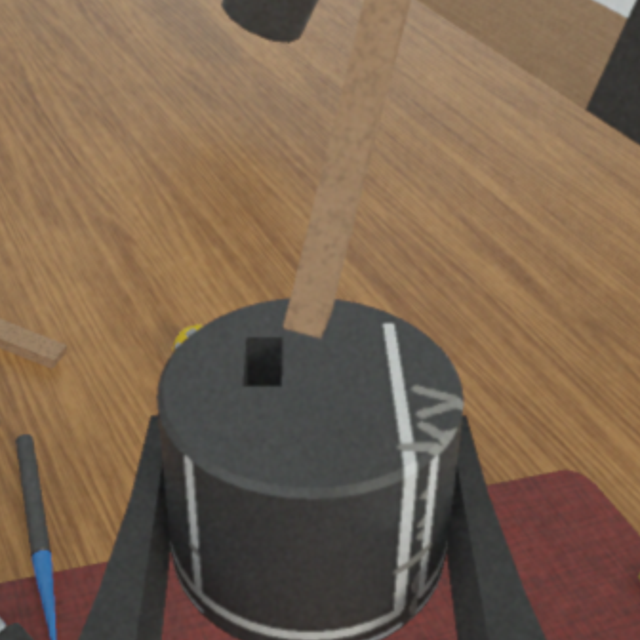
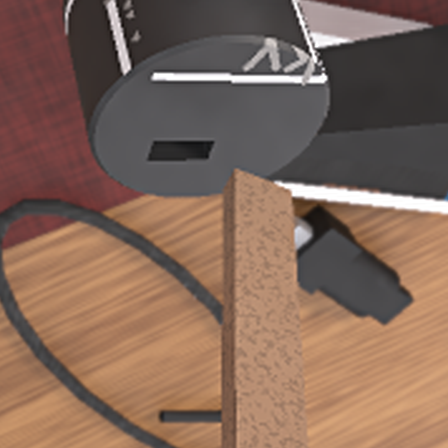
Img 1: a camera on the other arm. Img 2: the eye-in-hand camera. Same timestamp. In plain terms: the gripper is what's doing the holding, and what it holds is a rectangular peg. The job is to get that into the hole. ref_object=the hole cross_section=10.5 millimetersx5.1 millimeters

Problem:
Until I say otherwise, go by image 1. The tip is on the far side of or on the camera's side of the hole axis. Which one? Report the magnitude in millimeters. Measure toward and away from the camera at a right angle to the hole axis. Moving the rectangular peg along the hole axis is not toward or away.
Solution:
Camera's side, 8.6 mm
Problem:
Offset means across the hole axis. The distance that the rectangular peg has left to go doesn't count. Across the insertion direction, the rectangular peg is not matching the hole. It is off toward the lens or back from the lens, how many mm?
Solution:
Toward the lens, 8.6 mm.
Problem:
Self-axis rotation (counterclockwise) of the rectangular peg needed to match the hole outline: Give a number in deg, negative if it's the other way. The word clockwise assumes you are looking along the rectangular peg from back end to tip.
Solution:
11
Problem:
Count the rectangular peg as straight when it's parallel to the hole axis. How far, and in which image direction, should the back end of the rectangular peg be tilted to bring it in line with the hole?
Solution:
14° to the left
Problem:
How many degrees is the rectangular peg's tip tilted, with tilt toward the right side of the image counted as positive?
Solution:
-14°
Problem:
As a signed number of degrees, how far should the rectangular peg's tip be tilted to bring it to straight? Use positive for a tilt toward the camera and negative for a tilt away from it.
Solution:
-17°
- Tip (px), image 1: (307, 320)
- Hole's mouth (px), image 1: (263, 360)
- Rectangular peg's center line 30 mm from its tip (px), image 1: (370, 72)
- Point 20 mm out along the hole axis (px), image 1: (260, 231)
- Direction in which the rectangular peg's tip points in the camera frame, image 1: [-0.23, 0.95, 0.21]
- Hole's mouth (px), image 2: (180, 150)
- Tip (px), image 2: (257, 189)
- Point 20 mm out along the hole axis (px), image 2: (207, 250)
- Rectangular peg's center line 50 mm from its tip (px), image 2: (264, 428)
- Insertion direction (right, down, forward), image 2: [-0.25, -0.81, 0.53]
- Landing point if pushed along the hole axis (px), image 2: (239, 128)
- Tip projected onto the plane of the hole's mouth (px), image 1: (307, 403)
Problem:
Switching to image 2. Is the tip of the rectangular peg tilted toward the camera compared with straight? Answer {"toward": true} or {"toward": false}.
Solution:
{"toward": false}
